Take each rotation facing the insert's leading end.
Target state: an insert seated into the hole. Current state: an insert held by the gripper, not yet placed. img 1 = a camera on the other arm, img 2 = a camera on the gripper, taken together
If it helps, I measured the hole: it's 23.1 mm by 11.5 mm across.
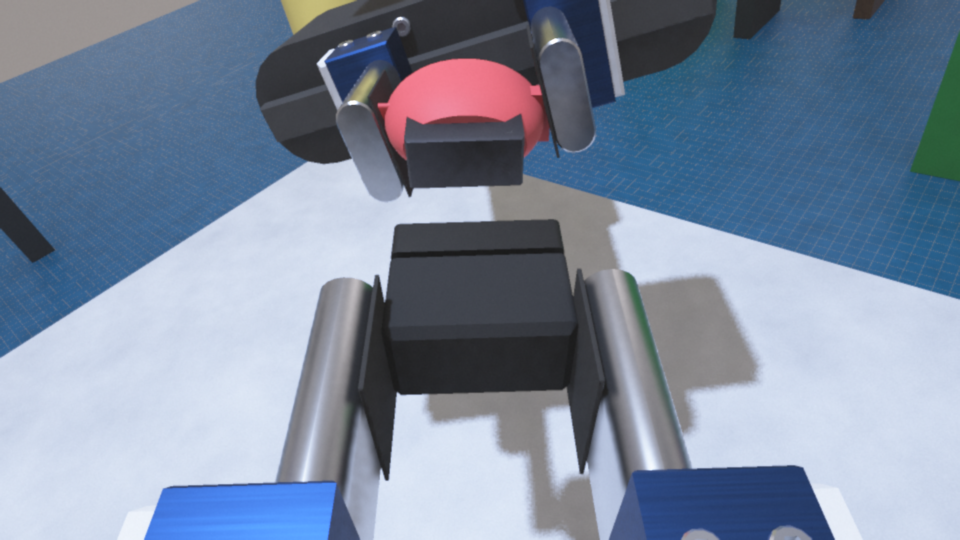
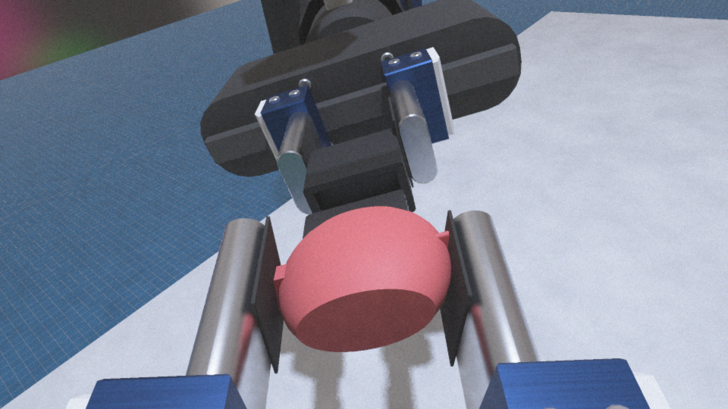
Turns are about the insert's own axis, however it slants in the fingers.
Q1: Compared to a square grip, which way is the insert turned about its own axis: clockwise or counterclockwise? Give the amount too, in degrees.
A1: Clockwise, 16°
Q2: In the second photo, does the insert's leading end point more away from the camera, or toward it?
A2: Away
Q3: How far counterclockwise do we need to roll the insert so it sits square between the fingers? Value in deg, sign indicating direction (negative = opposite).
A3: 16
